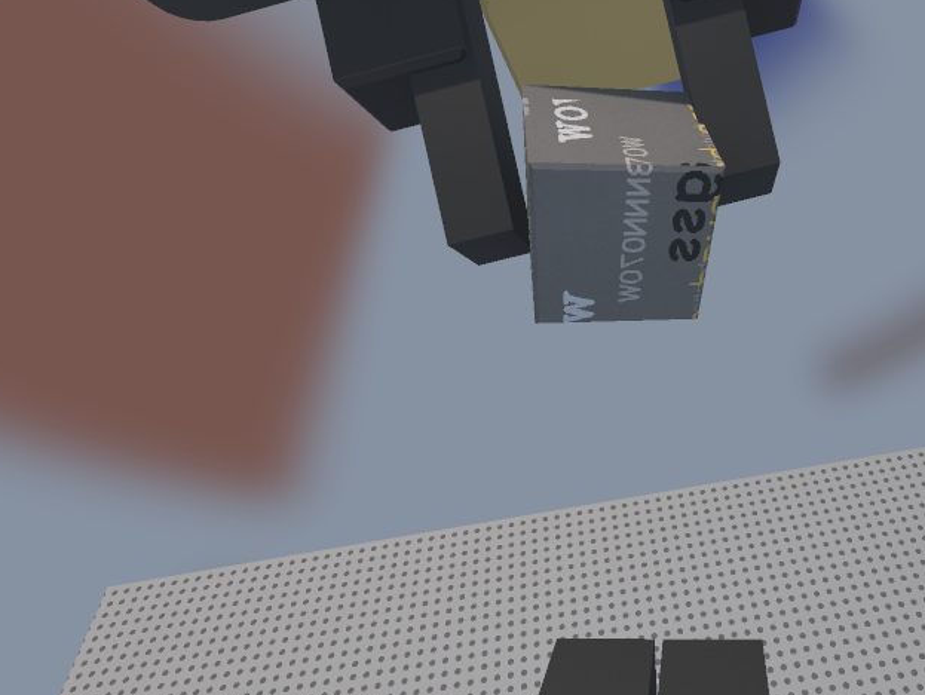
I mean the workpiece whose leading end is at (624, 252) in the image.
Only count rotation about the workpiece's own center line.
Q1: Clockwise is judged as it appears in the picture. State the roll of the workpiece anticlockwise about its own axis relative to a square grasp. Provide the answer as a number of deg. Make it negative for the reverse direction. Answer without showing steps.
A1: -17.7

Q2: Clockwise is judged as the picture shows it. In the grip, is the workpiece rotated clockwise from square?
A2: yes

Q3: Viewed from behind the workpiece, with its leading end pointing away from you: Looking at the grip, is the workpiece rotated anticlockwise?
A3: yes

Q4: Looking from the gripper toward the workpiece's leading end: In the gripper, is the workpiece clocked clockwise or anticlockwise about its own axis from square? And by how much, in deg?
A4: anticlockwise, 17.7°
